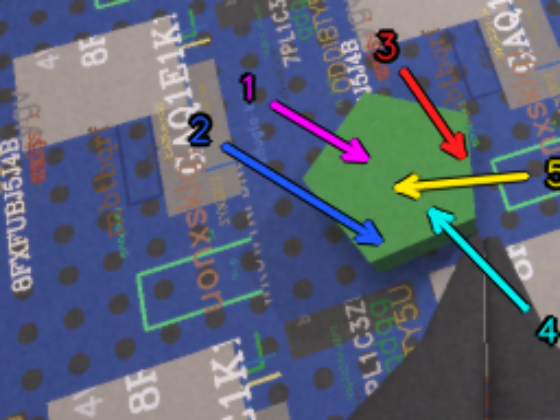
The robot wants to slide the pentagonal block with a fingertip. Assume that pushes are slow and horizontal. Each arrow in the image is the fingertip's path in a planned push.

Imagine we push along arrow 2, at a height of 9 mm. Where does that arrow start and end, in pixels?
From (225, 146) to (378, 240)

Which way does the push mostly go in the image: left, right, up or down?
right

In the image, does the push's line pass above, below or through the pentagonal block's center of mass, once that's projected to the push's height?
Below it

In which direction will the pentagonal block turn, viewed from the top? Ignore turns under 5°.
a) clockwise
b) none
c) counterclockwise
c
